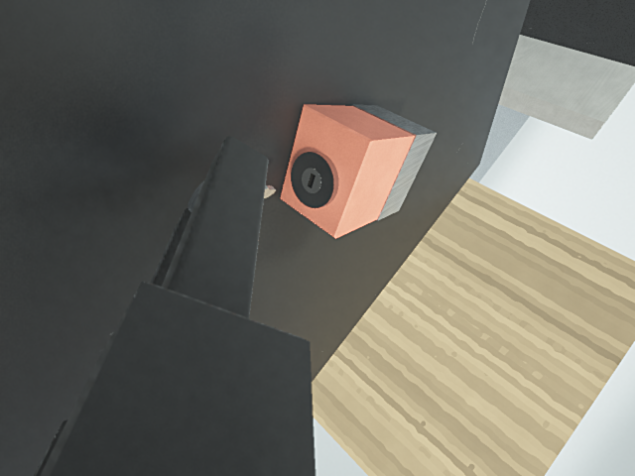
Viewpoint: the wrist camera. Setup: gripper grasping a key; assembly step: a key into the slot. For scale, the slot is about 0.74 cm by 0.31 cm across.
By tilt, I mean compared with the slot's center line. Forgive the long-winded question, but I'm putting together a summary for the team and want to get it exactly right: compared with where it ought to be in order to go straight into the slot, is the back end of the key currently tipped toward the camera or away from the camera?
Toward

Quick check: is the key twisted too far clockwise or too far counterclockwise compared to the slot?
clockwise

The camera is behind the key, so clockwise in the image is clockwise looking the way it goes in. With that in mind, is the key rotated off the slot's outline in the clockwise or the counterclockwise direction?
It's rotated off in the clockwise direction.

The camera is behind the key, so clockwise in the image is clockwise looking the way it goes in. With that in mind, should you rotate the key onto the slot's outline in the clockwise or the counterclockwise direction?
Rotate it in the counterclockwise direction.

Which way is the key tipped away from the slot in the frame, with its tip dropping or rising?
dropping

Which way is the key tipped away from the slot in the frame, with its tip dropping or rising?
dropping

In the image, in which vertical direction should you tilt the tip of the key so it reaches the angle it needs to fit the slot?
Up
